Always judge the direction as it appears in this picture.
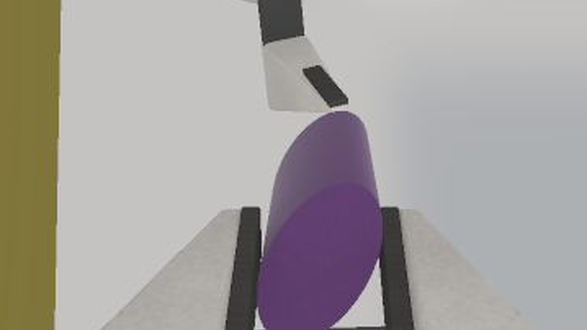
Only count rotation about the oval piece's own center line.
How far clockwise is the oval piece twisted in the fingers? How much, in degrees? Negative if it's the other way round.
+28
